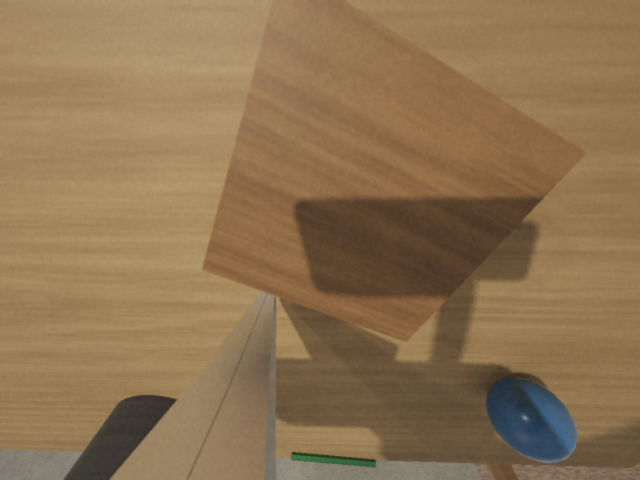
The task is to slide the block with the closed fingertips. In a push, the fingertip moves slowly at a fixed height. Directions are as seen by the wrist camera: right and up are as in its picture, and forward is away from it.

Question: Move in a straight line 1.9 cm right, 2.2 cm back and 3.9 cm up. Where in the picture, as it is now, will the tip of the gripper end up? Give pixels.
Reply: [311, 196]

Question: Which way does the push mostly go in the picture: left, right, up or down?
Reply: up

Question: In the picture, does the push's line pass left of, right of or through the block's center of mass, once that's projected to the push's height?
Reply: Left of it

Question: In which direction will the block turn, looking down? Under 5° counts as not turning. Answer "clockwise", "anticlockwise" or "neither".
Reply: clockwise

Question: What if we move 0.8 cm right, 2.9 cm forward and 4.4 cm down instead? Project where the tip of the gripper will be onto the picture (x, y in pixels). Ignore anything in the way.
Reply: [295, 360]

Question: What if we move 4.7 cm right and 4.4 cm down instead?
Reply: [379, 394]
